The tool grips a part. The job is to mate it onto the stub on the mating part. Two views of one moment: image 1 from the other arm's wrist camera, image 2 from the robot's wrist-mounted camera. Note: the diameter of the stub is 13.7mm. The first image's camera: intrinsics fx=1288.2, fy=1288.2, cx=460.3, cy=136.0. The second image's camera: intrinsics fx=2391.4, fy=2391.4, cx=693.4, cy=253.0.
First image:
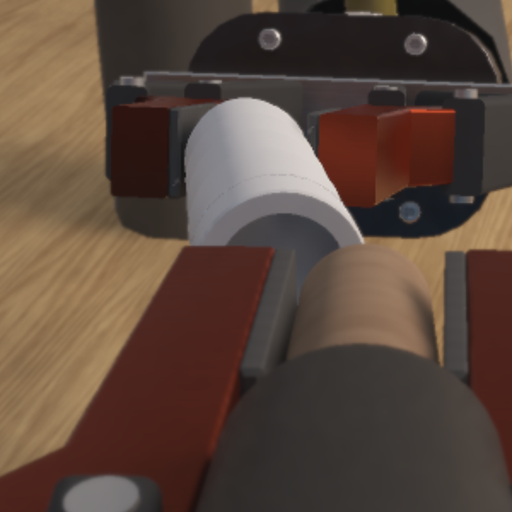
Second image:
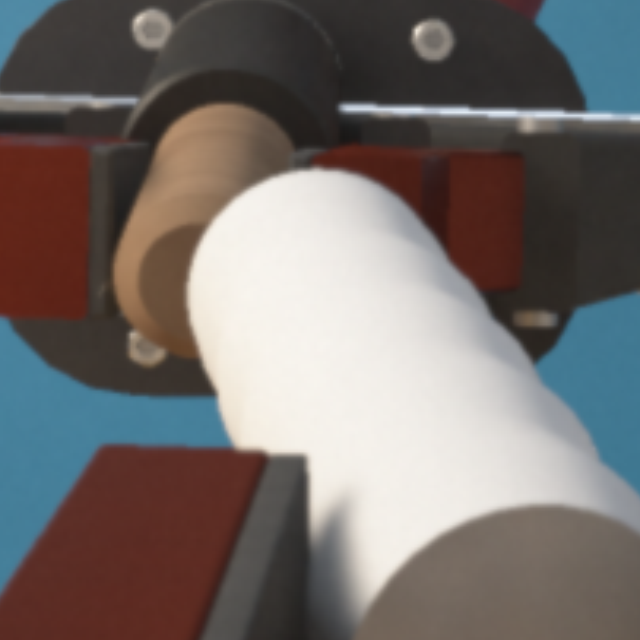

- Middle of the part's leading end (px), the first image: (282, 276)
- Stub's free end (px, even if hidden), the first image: (365, 302)
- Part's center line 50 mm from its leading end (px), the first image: (253, 181)
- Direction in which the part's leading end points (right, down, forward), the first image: [0.22, 0.17, -0.96]
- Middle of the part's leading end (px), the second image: (315, 291)
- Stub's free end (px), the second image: (200, 282)
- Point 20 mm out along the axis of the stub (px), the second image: (182, 353)
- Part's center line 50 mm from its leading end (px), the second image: (436, 512)
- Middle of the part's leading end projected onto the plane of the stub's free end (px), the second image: (316, 271)
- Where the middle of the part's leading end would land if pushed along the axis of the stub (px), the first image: (277, 293)
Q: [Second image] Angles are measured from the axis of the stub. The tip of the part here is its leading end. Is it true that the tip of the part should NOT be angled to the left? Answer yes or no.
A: yes
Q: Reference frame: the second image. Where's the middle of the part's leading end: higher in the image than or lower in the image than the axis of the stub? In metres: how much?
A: Higher, 0.001 m
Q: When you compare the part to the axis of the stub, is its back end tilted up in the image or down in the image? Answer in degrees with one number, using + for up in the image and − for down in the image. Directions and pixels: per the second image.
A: 0
